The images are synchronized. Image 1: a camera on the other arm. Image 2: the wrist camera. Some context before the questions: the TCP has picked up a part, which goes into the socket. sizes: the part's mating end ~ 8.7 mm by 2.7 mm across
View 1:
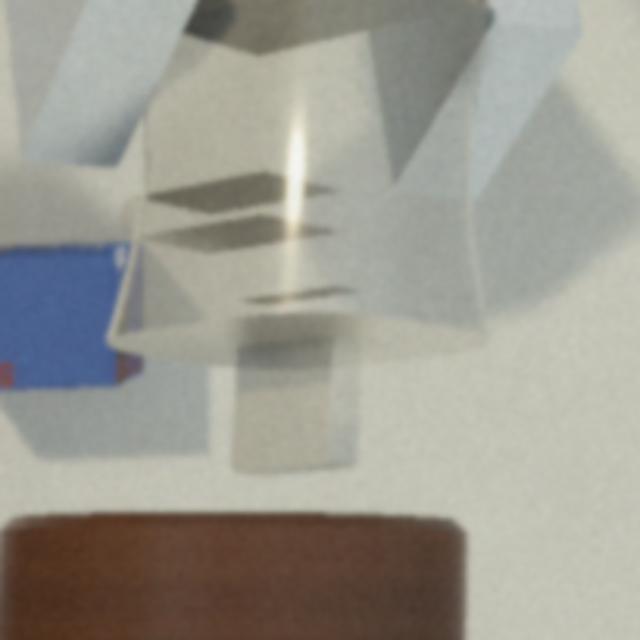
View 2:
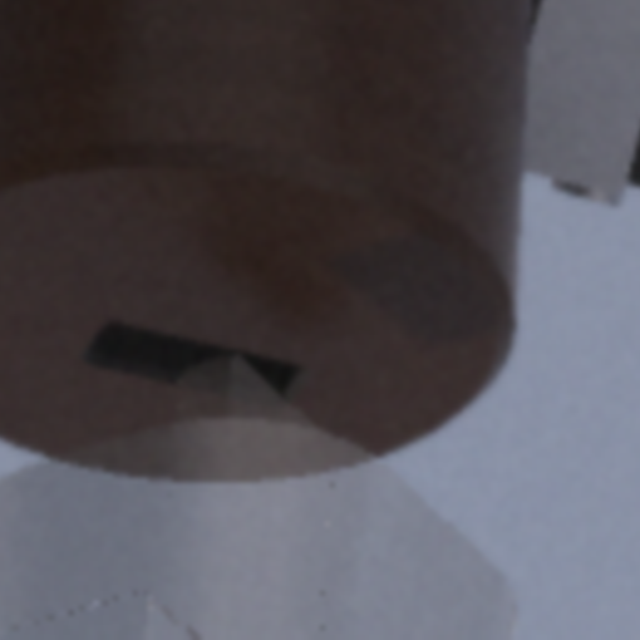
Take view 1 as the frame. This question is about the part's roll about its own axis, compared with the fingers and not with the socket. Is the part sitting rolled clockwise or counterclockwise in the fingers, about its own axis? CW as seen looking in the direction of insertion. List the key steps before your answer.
Across its tip, its midline runs from (246, 474) to (340, 466)
Square in the fingers, that would run from (271, 476) to (315, 464)
So it's rolled about 26° counterclockwise
Answer: counterclockwise
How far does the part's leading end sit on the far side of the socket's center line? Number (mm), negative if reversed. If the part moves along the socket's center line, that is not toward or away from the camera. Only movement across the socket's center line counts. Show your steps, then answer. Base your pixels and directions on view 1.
View 1: tip at (293, 470), socket at (251, 518)
View 2: tip at (259, 405), socket at (197, 365)
Let g be the gap along the axis, d the offset away from view 1's camera, and s the offset to the right in view 1
s ≈ 2.5 mm
In view 1 it looks 2.8 mm out along the axis: 1.0 g - 0.03 d = 2.8
In view 2 it looks 1.5 mm out along the axis: 0.88 g - 0.47 d + 0.08 s = 1.5
Solving: g = 2.9 mm, d = 2.6 mm
Answer: 2.6
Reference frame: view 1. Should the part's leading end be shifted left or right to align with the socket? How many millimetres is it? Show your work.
Tip at (293, 470), socket at (251, 518)
Gap along the axis ≈ 2.9 mm
Pushed straight in, it lands at (291, 519)
Its miss has a component of 40.2 px right
Scale that way ≈ 16.26 px/mm
Offset = 40.2 / 16.26 = 2.5 mm
Answer: 2.5 mm left
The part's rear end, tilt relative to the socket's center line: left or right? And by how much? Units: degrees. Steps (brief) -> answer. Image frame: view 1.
Tip at (293, 470)
20 mm back along its center line: (307, 155)
If it were straight, that would be at (305, 153)
The difference has a component of 1.7 px right
At about 15.16 px/mm, that's 1.7 / 15.16 = 0.1 mm
Its rear end leans asin(0.1 / 20) = 0° that way
Answer: 0 degrees
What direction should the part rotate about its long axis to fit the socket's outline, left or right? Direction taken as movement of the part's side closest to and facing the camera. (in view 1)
right
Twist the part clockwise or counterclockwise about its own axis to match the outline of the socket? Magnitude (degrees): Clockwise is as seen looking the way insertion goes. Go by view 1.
38 degrees counterclockwise
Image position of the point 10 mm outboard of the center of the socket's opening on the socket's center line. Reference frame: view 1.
(258, 349)
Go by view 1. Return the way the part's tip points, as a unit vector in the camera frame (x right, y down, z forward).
[0.00, 0.92, -0.39]
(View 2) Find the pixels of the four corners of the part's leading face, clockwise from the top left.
(184, 368), (235, 353), (331, 441), (282, 456)
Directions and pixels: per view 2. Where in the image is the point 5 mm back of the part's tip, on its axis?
(249, 511)
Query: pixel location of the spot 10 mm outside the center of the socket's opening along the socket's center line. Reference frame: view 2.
(172, 580)
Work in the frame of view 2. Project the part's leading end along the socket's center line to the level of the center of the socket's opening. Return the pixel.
(265, 344)
